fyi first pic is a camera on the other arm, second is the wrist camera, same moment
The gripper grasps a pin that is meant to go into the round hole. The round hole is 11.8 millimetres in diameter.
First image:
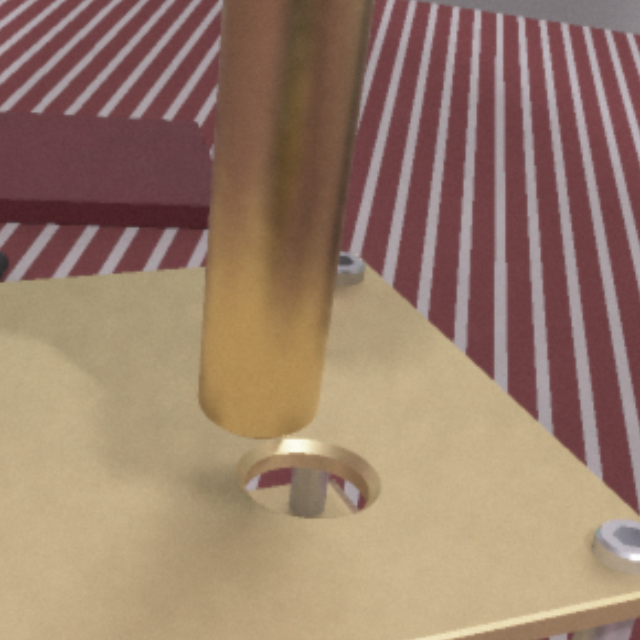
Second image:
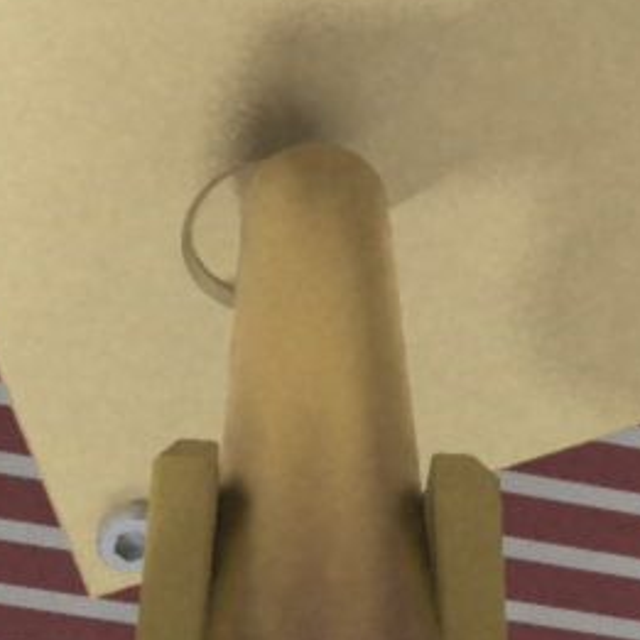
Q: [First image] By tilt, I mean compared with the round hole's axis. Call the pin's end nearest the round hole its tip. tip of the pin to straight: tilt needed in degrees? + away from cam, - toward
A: -8.9°

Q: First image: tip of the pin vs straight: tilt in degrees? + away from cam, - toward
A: +8.9°

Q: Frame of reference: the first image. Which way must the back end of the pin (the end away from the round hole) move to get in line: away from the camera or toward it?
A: Away from the camera

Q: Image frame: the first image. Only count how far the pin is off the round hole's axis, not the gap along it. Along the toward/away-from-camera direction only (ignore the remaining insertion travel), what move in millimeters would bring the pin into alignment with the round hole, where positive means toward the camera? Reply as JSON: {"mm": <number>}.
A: {"mm": 2.1}

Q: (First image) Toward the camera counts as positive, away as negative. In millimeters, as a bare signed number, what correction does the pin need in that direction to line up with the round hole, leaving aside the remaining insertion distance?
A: 2.1

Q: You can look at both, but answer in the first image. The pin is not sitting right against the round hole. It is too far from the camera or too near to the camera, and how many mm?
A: Too far from the camera, by 2.1 mm.

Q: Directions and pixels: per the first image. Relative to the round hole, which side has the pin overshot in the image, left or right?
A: Left

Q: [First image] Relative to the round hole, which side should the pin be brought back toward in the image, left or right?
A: Right

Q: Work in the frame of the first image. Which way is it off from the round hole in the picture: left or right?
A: Left
